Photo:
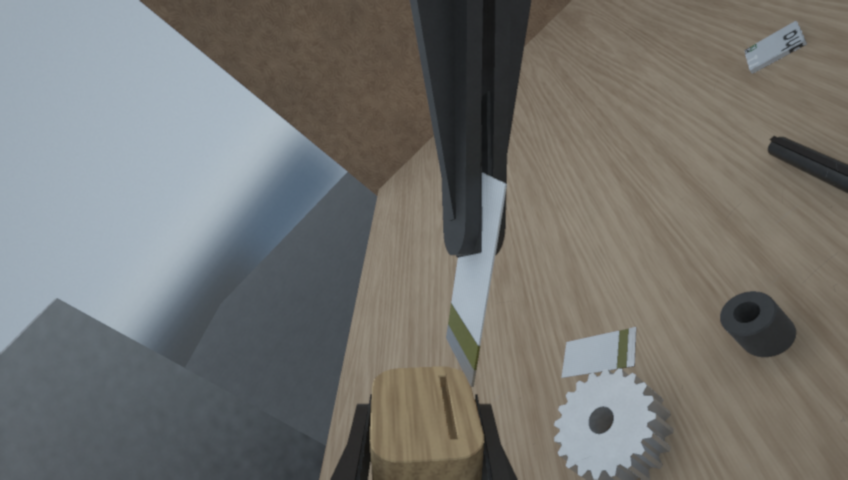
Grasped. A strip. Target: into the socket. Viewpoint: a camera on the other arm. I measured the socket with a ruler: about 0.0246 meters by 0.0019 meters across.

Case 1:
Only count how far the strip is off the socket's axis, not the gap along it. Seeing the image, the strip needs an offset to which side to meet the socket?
The left
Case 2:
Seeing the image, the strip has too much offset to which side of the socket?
The right
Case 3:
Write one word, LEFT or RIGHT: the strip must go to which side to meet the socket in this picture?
LEFT
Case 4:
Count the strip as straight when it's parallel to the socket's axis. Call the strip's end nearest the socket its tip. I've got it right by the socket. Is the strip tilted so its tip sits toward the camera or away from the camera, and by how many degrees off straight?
Tip toward the camera, 7°
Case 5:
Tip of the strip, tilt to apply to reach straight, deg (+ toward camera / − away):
-7°
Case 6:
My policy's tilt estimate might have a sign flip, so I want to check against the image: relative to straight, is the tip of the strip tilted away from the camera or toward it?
The tip is tilted toward the camera.
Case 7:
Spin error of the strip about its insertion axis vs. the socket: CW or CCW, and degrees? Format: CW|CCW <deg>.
CCW 7
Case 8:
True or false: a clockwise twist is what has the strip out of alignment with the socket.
False
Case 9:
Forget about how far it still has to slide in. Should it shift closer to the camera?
No
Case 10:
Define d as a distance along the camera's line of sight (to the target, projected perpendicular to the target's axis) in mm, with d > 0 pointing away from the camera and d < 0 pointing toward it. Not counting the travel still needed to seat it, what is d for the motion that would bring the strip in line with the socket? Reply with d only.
4.6
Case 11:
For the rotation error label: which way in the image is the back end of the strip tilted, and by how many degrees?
Right, 6°
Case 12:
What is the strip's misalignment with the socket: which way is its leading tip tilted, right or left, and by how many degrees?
Left, 6 degrees
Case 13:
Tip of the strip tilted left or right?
Left
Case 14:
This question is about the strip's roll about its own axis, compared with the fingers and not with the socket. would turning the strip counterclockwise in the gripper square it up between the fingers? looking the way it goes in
yes
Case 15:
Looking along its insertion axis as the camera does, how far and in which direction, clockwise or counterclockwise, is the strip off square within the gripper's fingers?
It's 6° clockwise off square in the fingers.
